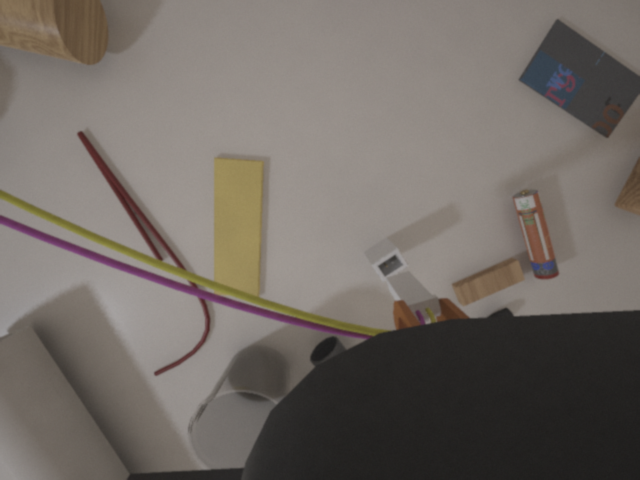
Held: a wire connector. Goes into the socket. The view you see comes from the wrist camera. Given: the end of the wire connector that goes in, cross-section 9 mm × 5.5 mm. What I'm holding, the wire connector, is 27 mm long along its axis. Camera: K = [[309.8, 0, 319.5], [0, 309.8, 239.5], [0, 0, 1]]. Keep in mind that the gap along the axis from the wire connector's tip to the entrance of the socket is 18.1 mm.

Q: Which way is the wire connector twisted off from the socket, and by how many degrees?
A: Clockwise, 17.5°
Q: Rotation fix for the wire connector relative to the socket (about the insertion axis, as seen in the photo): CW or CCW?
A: CCW
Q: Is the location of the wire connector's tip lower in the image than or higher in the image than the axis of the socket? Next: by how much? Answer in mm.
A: 0.4 mm lower
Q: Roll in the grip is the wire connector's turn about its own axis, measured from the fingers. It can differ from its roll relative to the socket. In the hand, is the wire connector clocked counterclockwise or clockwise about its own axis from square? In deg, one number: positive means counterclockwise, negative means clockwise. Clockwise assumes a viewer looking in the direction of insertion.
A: 14.5
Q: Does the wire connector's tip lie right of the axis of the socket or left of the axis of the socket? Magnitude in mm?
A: 1.1 mm left
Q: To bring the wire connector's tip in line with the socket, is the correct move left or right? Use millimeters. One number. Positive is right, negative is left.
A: 1.1
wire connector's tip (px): (398, 280)
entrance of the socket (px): (390, 265)
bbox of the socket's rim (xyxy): [377, 253, 403, 277]
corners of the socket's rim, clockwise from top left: (377, 265), (396, 253), (403, 264), (384, 277)
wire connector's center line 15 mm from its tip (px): (410, 295)
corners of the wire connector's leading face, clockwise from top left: (385, 277), (408, 270), (411, 283), (389, 290)
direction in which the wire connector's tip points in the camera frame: [-0.02, -0.21, 0.98]
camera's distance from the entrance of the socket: 13.9 cm
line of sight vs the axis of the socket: 21.7 degrees
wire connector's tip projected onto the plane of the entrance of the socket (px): (387, 266)
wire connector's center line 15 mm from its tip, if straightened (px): (410, 295)
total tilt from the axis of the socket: 0.0 degrees
